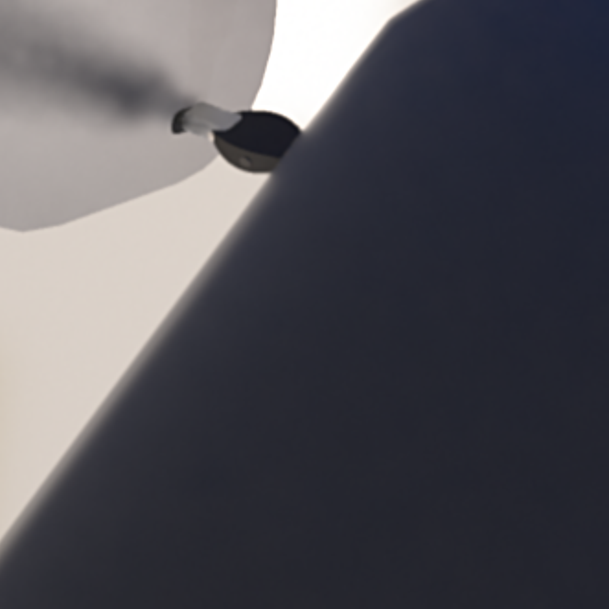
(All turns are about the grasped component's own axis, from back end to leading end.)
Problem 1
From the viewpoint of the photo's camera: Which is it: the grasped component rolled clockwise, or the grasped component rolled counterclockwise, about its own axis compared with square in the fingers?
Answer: counterclockwise
